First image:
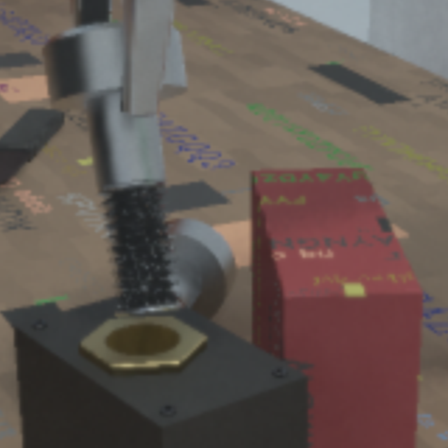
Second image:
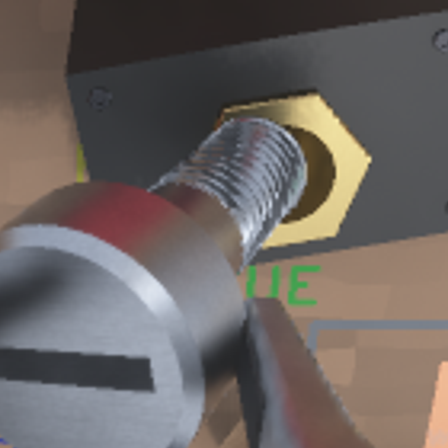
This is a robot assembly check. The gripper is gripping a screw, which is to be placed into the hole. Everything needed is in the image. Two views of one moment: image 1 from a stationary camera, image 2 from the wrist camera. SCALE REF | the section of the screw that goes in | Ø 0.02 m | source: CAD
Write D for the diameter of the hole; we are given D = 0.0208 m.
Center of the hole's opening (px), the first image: [143, 339]
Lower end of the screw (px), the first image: [149, 312]
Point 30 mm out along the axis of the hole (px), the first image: [139, 237]
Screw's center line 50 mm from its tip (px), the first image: [124, 133]
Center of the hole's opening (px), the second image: [282, 175]
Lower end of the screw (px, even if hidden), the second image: [258, 165]
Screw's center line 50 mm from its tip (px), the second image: [147, 279]
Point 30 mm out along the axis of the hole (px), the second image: [303, 253]
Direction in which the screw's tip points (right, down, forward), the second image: [0.44, -0.42, 0.79]
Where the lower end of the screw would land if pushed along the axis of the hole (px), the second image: [255, 154]
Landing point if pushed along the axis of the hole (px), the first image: [150, 329]
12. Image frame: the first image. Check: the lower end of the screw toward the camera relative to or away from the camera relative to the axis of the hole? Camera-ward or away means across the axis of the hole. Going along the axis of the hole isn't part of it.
Away
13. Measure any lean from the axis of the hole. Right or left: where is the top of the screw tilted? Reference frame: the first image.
left
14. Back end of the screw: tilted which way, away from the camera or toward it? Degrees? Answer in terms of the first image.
Away from the camera, 24°
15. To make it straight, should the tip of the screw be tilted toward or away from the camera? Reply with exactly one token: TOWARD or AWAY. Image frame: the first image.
AWAY
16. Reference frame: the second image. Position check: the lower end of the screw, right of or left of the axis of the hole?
Left
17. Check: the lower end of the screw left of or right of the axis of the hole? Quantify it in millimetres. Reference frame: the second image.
Left, 3.9 mm
